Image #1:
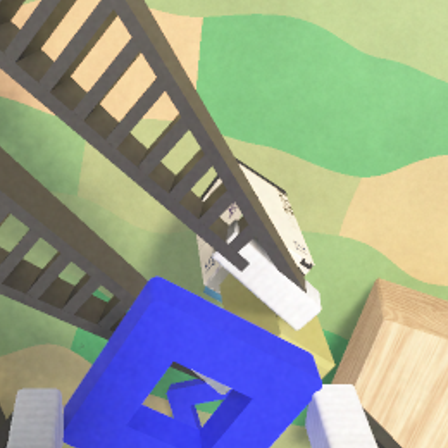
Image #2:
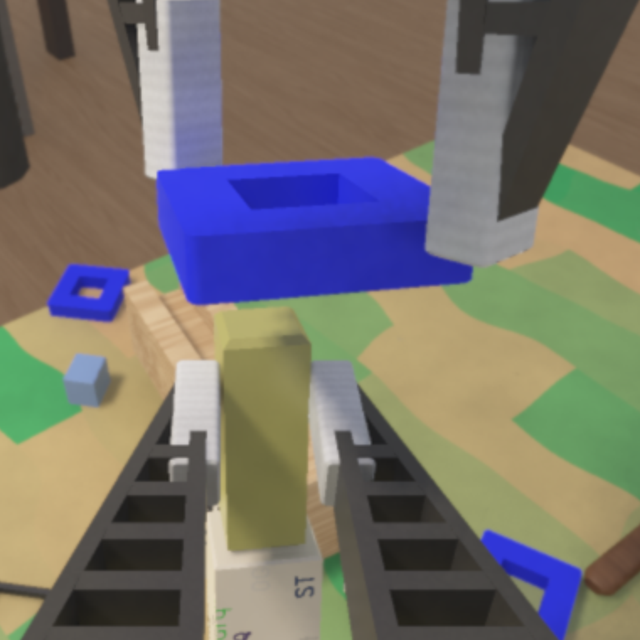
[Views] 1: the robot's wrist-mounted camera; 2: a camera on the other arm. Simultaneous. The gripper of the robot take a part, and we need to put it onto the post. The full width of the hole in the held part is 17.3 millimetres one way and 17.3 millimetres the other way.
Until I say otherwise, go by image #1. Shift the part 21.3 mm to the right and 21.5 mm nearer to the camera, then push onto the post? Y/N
No. That move goes the wrong way. Roll the part 3 degrees clockwise, as seen from its rear end. Shift the part 21.3 mm to the right and 21.5 mm further from the camera. Then guide it straight on.
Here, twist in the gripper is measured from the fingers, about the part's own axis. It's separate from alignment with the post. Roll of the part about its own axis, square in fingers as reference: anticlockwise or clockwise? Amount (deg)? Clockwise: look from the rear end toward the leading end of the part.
31 degrees clockwise
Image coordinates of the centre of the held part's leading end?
(186, 384)
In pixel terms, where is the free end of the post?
(286, 377)
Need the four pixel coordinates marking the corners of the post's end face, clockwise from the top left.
(282, 343), (327, 370), (290, 408), (246, 383)
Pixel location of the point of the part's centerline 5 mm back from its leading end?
(187, 400)
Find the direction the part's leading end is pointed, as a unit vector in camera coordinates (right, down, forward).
[-0.01, -0.56, 0.83]
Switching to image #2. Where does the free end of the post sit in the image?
(260, 322)
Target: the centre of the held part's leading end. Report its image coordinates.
(297, 249)
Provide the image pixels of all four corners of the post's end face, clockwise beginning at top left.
(221, 310), (288, 306), (302, 334), (229, 339)
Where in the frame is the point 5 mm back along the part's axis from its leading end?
(298, 216)
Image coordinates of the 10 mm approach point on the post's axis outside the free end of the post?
(260, 273)
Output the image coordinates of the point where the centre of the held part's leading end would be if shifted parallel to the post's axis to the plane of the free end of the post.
(294, 398)
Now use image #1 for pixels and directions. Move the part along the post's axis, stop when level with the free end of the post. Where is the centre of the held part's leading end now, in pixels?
(179, 318)
